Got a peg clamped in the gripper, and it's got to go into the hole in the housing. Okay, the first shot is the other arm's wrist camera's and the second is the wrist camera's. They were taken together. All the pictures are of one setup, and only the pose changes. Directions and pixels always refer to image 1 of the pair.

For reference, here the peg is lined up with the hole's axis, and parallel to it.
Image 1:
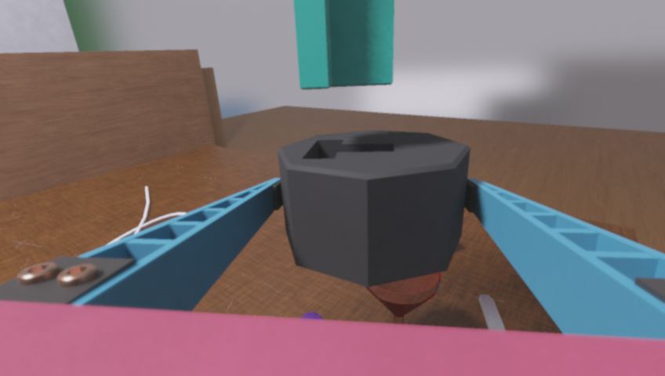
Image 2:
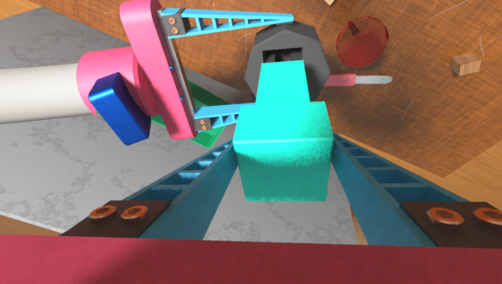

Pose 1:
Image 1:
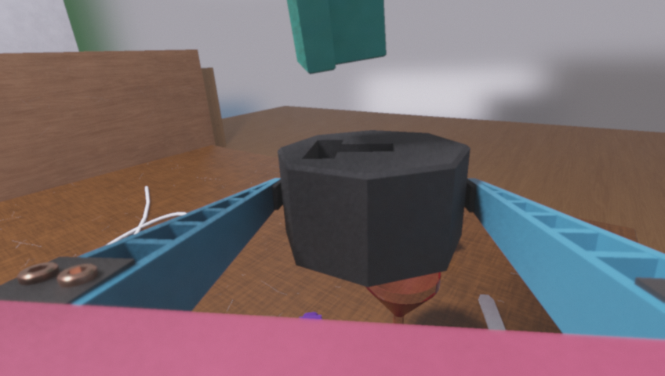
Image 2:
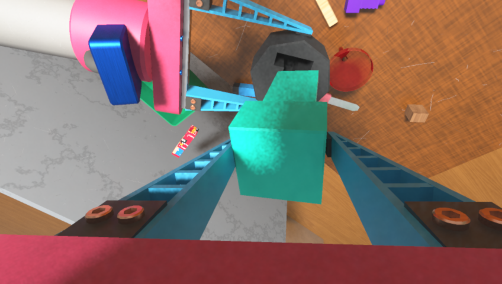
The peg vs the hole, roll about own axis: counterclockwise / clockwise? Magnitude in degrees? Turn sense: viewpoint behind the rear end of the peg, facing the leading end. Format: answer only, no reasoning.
Counterclockwise, 18.8 degrees
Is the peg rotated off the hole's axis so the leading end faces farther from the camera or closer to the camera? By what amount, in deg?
Farther, 9.7 degrees
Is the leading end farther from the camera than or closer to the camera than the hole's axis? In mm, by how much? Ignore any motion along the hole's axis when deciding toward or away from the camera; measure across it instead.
Farther, 5.6 mm

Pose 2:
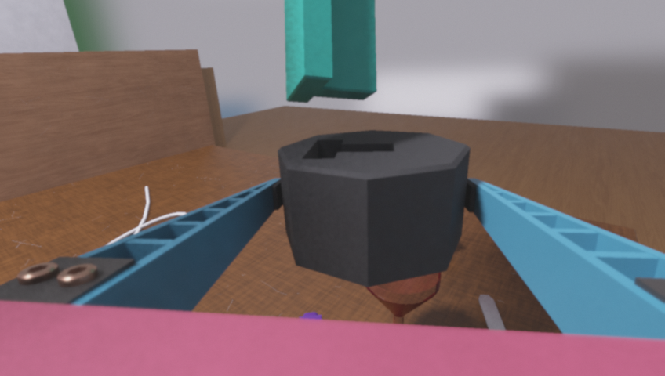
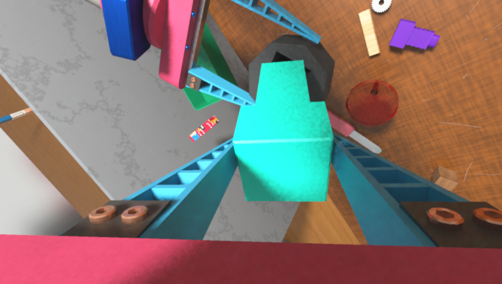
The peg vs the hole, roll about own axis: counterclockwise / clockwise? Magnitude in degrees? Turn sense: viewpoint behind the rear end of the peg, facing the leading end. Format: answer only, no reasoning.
Counterclockwise, 27.2 degrees
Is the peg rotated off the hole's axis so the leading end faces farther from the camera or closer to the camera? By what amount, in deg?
Closer, 20.2 degrees
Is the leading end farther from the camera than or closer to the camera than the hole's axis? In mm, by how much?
Farther, 3.4 mm

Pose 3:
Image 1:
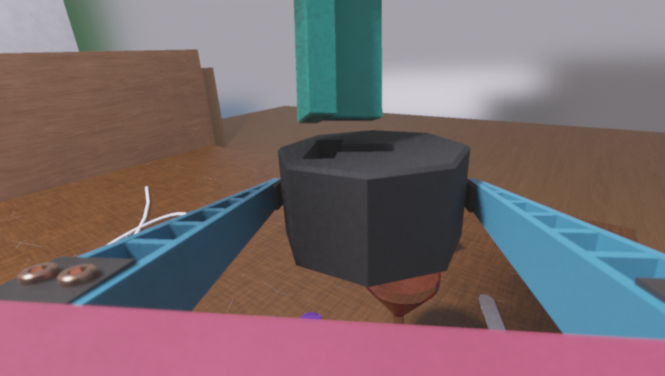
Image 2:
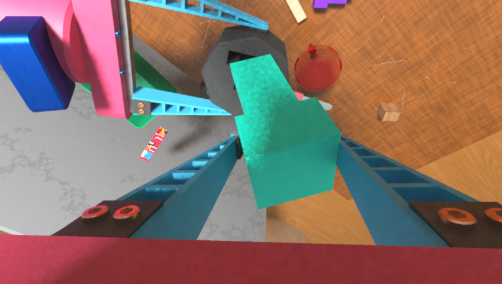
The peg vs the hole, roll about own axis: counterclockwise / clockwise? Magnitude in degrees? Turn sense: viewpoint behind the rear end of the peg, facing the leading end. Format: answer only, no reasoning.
Counterclockwise, 21.8 degrees
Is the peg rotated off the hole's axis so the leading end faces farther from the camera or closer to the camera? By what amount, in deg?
Closer, 14.0 degrees
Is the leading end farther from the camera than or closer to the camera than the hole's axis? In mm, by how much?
Farther, 6.5 mm

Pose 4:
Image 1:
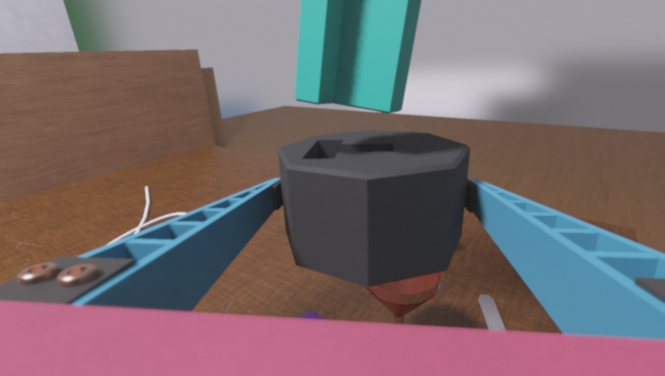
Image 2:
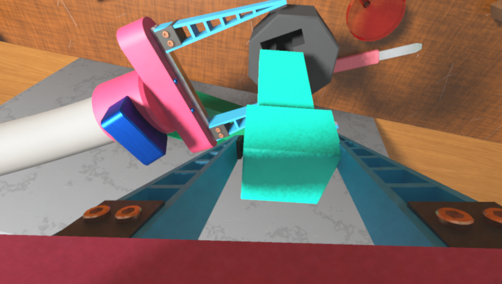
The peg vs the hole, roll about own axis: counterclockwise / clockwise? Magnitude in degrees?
Clockwise, 24.0 degrees
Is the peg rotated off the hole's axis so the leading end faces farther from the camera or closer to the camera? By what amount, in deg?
Farther, 0.4 degrees
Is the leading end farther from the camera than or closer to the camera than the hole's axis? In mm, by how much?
Closer, 7.0 mm
